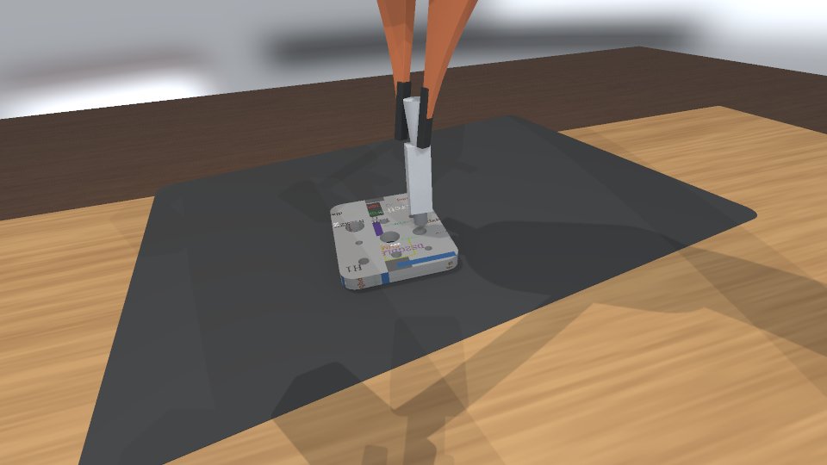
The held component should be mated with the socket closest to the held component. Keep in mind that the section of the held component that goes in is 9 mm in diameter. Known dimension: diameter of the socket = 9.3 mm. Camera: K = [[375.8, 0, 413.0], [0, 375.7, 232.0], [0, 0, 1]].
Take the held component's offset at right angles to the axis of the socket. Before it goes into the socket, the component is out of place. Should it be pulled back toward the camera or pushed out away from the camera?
Pulled back
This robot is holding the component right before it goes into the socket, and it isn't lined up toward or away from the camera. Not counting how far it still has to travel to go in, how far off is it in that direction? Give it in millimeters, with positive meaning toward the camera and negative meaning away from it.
-3.0 mm
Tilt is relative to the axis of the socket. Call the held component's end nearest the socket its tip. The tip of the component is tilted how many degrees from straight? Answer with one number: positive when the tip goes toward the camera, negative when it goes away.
+3°
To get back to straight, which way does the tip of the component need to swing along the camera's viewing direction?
Away from the camera
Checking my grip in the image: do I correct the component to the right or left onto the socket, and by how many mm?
Left, 1.0 mm
